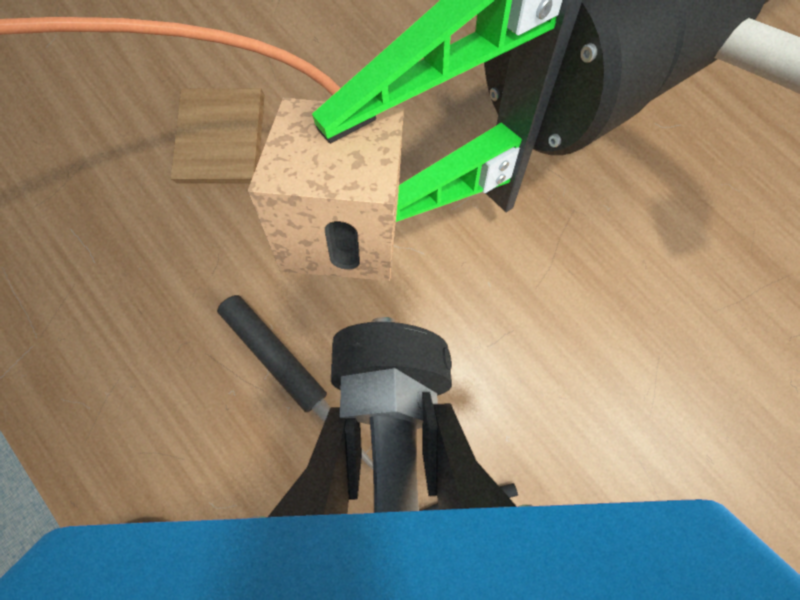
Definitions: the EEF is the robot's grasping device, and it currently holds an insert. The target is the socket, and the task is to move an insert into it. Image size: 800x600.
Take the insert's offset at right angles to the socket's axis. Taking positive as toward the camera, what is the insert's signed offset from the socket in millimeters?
-9.4 mm
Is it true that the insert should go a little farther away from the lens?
No
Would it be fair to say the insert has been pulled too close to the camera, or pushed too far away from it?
pushed
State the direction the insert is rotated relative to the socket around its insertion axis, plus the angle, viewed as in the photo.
counterclockwise, 26°
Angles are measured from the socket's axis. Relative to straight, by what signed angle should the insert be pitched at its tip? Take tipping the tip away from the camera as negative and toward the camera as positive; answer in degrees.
-3°
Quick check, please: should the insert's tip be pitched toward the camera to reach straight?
No
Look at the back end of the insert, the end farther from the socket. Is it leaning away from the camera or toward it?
Away
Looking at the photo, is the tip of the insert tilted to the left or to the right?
To the left.
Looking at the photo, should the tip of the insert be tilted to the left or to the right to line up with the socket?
To the right.
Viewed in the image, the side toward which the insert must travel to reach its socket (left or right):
Left
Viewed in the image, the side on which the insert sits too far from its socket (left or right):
Right
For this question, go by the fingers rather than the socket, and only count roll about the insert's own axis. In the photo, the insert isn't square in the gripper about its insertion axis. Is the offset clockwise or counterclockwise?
Counterclockwise
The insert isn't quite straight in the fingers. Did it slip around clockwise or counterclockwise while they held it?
It slipped around counterclockwise, 24 degrees.
